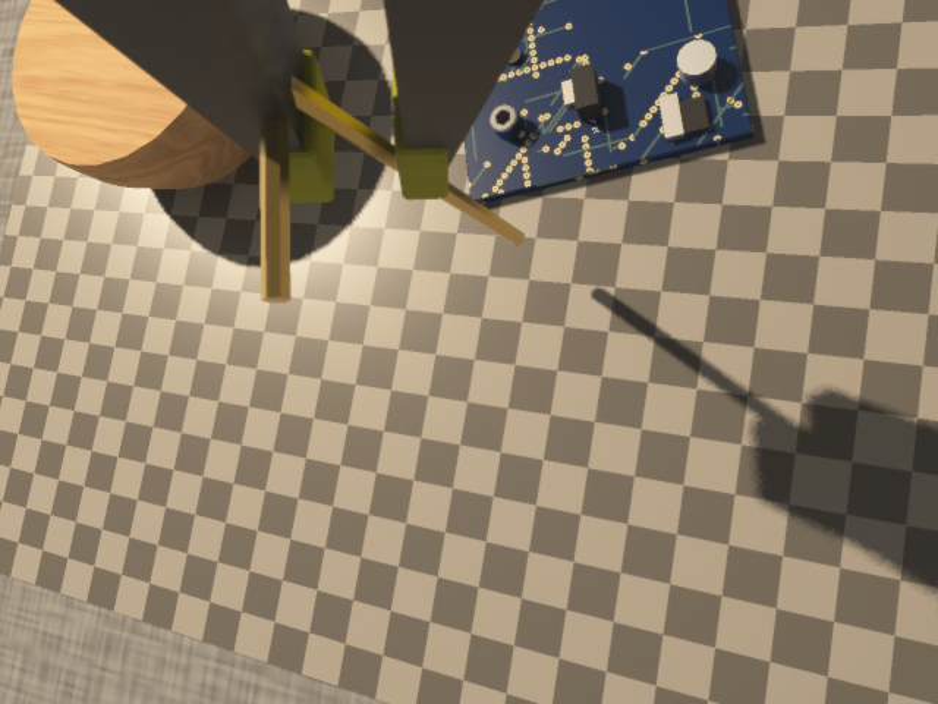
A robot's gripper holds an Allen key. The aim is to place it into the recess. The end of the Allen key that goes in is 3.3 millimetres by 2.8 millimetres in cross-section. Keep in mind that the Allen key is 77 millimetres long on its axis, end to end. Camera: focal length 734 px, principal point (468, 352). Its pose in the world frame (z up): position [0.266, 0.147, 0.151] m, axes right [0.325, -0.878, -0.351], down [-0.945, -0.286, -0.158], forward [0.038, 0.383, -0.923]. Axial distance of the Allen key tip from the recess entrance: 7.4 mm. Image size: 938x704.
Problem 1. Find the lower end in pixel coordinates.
(518, 238)
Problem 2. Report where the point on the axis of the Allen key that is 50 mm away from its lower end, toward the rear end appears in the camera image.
(389, 154)
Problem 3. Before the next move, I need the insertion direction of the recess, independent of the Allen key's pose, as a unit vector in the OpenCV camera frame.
[0.35, 0.16, 0.92]
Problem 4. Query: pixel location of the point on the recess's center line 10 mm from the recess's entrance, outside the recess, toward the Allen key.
(488, 96)
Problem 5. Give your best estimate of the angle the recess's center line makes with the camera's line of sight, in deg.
32°
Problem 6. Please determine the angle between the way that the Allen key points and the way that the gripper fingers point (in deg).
28°
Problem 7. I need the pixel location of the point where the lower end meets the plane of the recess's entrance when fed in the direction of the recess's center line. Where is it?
(528, 248)
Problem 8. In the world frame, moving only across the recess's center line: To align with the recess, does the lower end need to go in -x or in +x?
+x
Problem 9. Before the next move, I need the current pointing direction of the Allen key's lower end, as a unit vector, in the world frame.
[0.07, -0.08, -0.99]
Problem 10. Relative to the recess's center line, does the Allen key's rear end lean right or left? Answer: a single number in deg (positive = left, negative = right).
6
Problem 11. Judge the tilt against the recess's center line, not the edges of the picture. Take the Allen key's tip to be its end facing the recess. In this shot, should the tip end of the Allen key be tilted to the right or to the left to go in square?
It should be tilted to the left.
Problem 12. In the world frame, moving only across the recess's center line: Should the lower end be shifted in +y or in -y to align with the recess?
+y
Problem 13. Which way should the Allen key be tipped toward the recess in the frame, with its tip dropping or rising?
dropping
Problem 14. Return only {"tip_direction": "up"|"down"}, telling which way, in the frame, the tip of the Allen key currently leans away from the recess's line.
{"tip_direction": "up"}
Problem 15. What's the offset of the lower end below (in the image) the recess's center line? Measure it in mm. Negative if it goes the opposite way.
32
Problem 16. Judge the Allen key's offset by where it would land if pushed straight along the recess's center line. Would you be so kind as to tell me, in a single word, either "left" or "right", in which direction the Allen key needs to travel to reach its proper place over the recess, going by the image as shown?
left
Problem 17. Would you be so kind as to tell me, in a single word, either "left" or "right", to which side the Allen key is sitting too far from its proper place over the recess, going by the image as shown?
right
